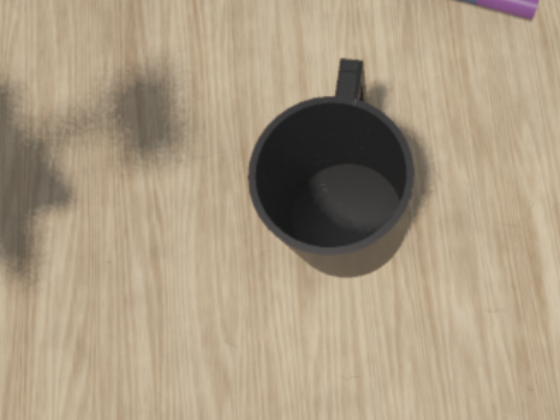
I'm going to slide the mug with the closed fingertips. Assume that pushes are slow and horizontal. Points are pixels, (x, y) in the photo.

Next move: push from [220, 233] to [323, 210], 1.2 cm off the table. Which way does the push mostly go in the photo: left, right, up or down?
right

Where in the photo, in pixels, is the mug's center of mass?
[343, 191]

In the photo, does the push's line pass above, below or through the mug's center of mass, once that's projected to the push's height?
Through it

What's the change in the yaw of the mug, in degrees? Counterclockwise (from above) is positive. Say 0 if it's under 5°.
0
